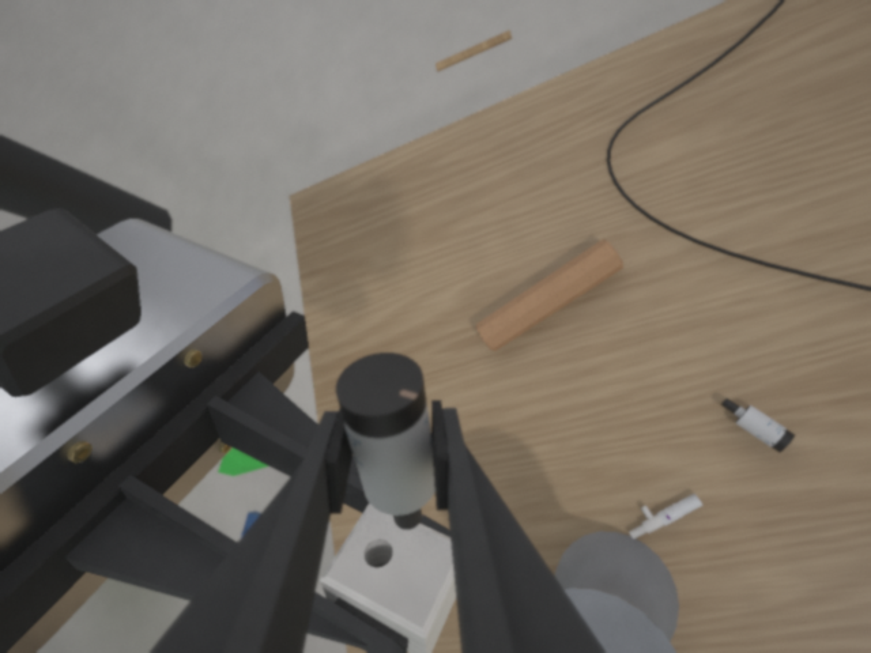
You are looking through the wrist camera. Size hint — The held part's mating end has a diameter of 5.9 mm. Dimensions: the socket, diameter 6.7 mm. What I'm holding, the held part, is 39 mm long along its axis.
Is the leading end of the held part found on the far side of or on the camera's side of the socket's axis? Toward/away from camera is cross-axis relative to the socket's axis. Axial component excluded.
camera's side

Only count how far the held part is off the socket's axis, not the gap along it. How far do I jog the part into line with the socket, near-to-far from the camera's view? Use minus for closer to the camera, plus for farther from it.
+2.5 mm

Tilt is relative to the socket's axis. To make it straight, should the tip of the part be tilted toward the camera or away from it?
The tip should be tilted 2.7° away from the camera.

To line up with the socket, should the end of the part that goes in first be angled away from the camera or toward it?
away

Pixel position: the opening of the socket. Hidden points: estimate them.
(378, 553)

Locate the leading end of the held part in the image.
(408, 517)

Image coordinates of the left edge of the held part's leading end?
(394, 520)

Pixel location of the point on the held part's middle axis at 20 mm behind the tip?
(395, 457)

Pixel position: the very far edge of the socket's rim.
(376, 539)

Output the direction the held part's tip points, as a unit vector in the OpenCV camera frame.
[0.08, 0.78, 0.62]

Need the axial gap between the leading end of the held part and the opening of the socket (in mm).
17.8

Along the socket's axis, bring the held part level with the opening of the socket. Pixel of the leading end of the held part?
(412, 557)

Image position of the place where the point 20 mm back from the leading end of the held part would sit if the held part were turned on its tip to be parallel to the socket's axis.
(402, 460)
